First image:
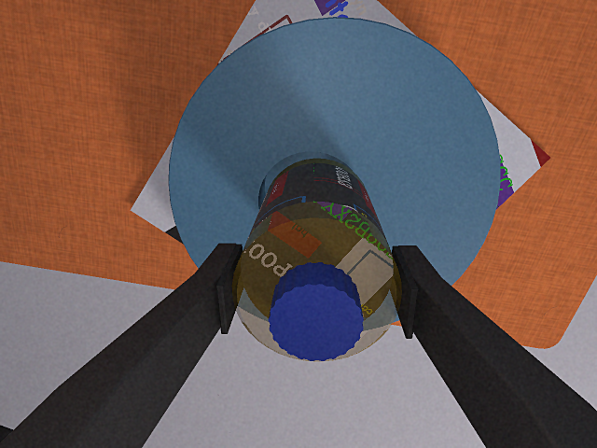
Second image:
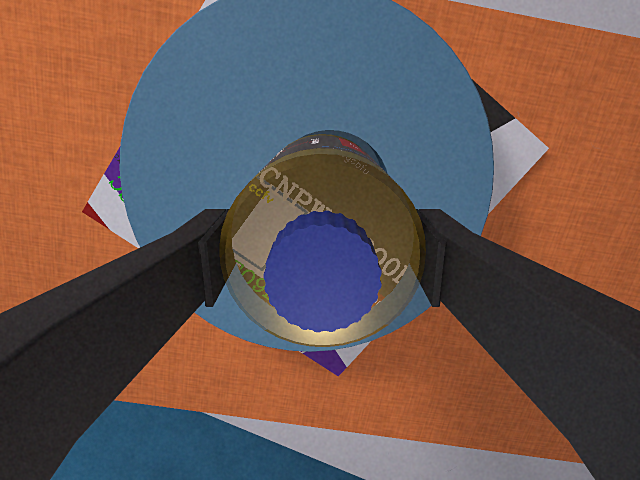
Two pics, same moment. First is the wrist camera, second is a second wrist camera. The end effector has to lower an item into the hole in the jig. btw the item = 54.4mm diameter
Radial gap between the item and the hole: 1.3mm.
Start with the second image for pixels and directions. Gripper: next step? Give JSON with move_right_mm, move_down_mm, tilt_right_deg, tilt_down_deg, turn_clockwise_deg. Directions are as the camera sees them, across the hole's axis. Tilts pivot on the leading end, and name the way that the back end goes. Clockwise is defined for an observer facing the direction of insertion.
{"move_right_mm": 3.3, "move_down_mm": 0.1, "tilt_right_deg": 0, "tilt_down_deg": 0, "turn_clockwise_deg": 0}
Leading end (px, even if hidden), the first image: [316, 208]
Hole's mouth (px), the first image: [310, 204]
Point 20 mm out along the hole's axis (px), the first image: [310, 218]
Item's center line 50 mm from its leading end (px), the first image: [316, 253]
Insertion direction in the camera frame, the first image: [0.04, -0.38, 0.92]
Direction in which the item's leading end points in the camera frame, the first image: [0.04, -0.38, 0.92]
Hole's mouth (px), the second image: [329, 192]
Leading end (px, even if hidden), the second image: [322, 195]
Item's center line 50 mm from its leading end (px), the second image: [322, 226]
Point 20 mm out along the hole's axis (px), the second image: [330, 201]
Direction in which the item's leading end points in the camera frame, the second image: [0.00, -0.31, 0.95]
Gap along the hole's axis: 6.7 mm
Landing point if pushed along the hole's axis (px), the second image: [322, 191]
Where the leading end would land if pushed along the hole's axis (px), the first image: [316, 204]
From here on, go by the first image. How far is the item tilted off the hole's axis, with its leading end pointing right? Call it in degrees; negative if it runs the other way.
0
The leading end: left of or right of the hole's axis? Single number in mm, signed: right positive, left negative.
3.3
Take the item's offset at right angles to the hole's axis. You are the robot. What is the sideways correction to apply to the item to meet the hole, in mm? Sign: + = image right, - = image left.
-3.3 mm
